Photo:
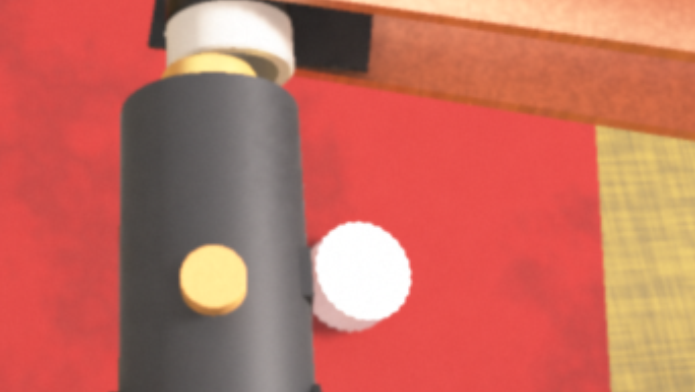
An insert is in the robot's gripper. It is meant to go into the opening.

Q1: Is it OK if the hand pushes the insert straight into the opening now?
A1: Not yet. Swing the insert's rear end 3° farther from the camera, pivoting on its tip. Shift the insert 2.8 mm right and 2.2 mm farther from the camera. Then push it straight in.
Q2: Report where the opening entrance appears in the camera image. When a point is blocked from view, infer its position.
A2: x=230, y=74
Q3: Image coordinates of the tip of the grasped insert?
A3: x=208, y=76
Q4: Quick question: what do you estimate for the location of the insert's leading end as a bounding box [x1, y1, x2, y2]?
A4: [163, 53, 252, 96]
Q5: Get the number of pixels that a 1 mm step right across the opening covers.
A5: 7.9
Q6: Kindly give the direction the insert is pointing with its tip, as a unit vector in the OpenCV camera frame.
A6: [0.00, -0.86, 0.51]
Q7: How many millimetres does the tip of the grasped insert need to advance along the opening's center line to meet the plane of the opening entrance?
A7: 1.1 mm
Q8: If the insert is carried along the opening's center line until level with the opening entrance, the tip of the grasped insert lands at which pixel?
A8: x=207, y=67
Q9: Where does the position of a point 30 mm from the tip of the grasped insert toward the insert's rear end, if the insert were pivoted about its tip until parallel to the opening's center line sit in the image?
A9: x=217, y=309
